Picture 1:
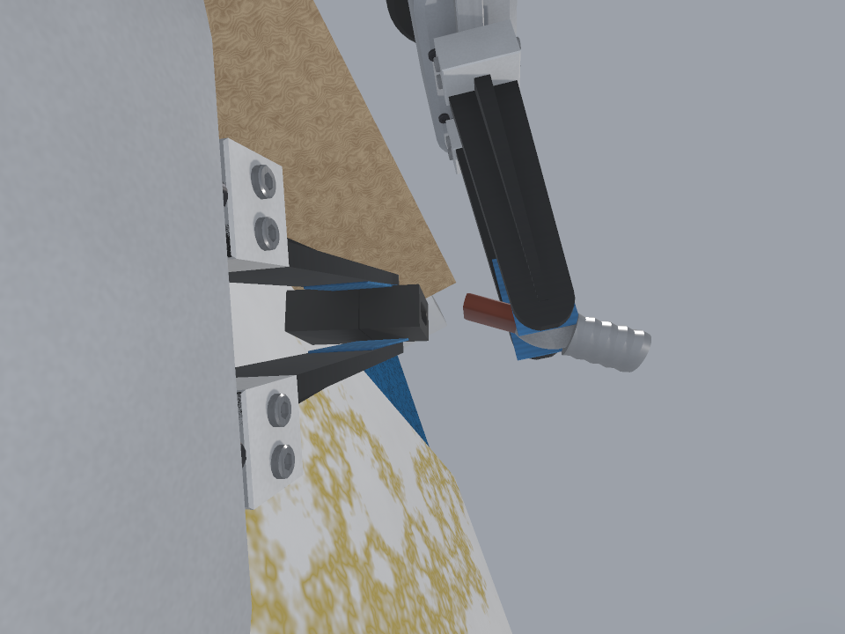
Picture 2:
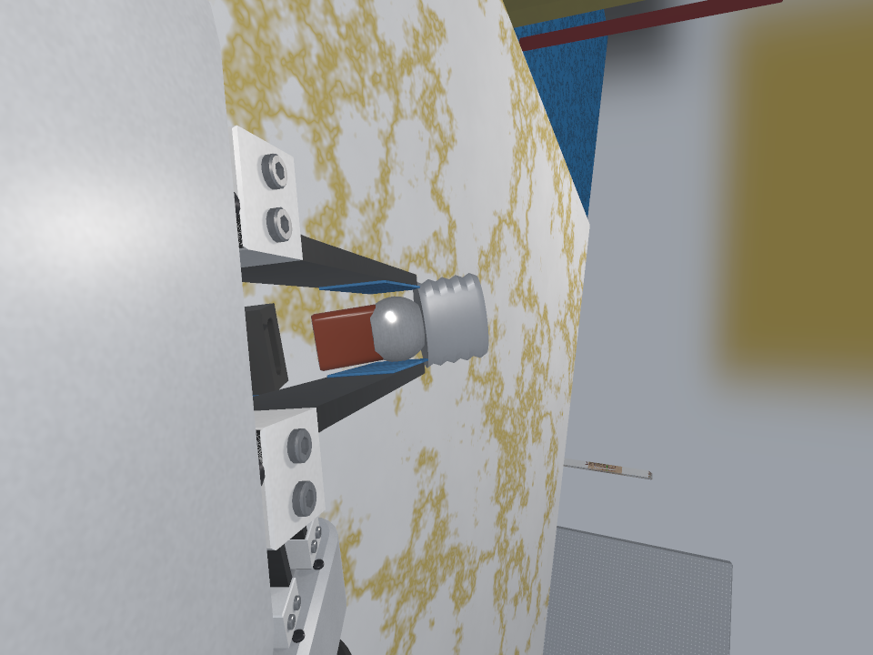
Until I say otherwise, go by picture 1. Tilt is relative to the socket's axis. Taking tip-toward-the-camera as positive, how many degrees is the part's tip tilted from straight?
-5 degrees
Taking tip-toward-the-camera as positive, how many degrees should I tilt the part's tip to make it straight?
5 degrees
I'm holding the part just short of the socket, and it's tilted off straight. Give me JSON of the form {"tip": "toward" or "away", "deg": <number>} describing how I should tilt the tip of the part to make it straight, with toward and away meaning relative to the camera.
{"tip": "toward", "deg": 5}
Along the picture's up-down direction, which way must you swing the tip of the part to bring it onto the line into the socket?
Downward
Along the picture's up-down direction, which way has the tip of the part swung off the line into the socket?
Upward
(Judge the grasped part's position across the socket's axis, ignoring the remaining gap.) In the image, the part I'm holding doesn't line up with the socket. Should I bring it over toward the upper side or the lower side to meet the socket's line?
lower
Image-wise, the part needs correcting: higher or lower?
Lower
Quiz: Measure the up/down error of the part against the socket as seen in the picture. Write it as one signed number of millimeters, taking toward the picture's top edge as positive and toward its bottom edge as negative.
+2.1 mm
